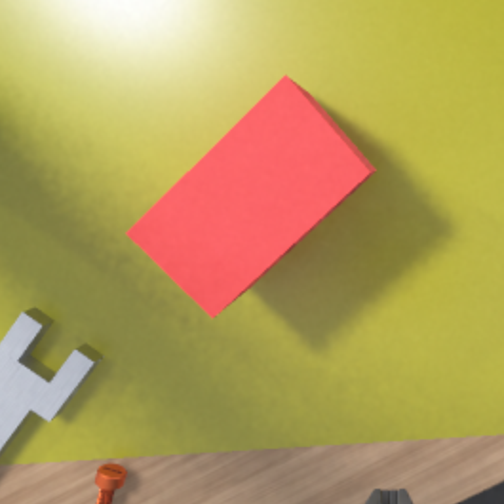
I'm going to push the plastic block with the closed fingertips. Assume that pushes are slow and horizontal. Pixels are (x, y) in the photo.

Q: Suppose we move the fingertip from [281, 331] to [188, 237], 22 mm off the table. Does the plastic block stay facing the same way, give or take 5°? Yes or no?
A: No
